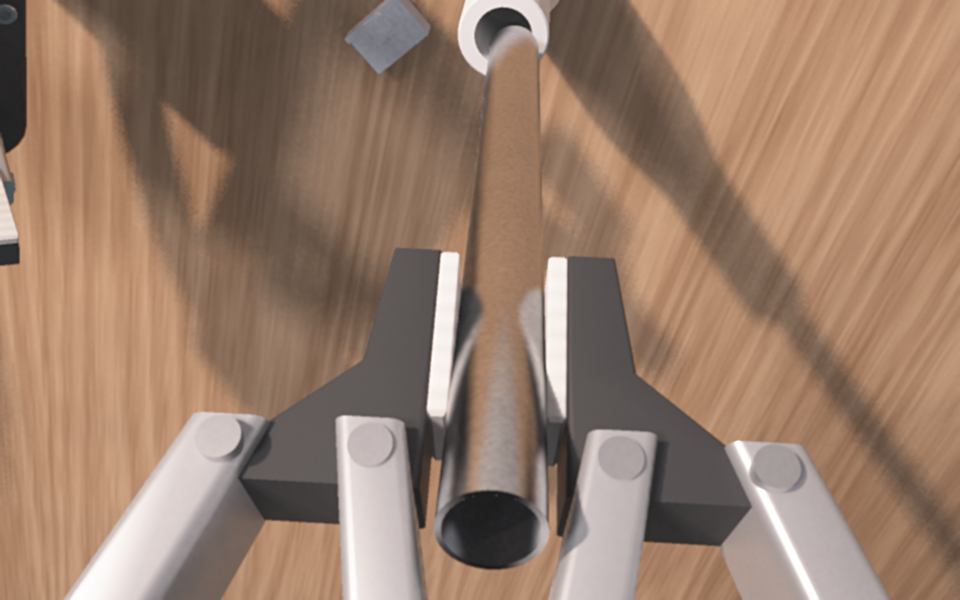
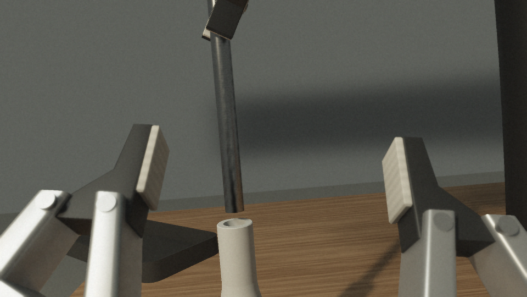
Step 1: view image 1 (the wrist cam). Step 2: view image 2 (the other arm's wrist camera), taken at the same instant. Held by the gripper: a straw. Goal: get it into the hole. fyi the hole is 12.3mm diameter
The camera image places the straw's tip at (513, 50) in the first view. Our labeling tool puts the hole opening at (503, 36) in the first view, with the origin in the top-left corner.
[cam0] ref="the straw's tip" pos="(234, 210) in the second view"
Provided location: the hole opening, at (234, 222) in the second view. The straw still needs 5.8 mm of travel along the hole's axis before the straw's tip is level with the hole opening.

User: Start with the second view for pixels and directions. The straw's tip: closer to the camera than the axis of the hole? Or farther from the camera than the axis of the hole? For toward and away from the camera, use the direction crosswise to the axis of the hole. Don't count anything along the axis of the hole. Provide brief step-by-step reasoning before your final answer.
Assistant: The second view: tip at (234, 210), hole at (234, 222)
The first view: tip at (513, 50), hole at (503, 36)
Let g be the gap along the axis, d the offset away from the second view's camera, and s the offset to the right in the second view
s ≈ 0.6 mm
In the second view it looks 6.3 mm out along the axis: 0.96 g + 0.27 d = 6.3
In the first view it looks 2.6 mm across the axis (right is positive): 1.0 d - 0.06 s = 2.6
Solving: g = 5.8 mm, d = 2.6 mm
Answer: Farther
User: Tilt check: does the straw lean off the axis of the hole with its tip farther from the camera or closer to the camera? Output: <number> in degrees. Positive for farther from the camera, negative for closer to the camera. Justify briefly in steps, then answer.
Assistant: If it were straight, the straw would be seen about 76° from end-on
It's seen about 77° from end-on
Its tail end leans 77 - 76 = 1° farther from the camera, so its tip points closer to the camera
Answer: -1
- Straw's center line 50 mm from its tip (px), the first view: (509, 154)
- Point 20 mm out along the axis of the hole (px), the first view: (498, 69)
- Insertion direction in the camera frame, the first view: [0.07, -0.55, 0.83]
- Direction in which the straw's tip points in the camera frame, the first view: [0.05, -0.55, 0.83]
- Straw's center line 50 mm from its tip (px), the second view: (226, 117)
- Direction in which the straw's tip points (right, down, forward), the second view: [0.08, 0.99, 0.07]
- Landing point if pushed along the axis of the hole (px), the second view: (235, 221)
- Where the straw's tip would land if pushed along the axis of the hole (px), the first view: (514, 41)
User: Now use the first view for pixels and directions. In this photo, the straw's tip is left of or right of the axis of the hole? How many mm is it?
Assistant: Right, 2.5 mm
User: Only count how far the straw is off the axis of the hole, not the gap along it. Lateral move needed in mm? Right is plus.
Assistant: -2.5 mm
